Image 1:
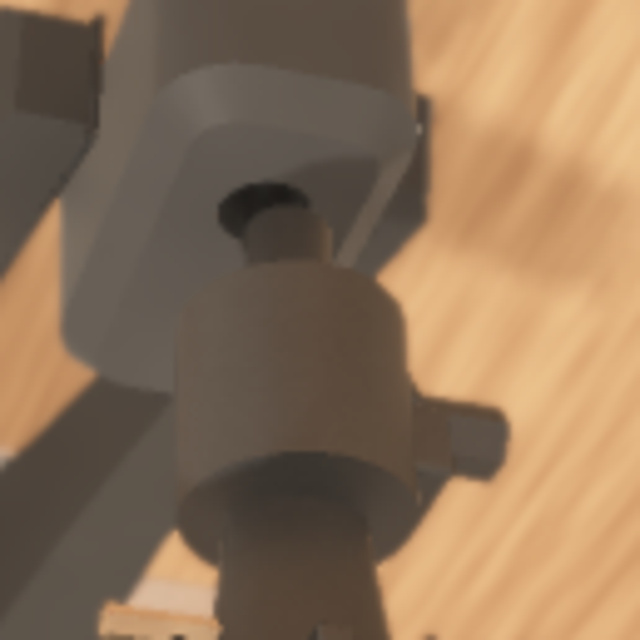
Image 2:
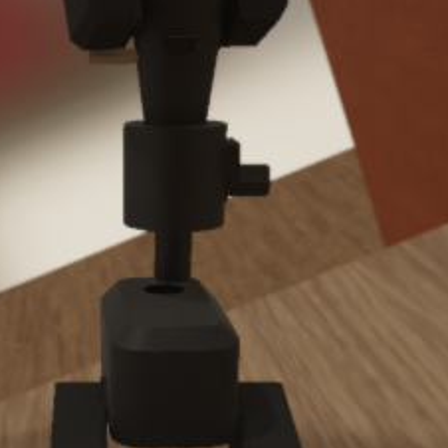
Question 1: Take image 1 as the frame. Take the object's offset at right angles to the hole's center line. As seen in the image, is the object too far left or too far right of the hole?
Too far right
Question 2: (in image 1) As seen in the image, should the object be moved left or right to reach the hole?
Left
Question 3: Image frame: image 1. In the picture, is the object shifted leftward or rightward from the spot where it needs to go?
It's shifted rightward.
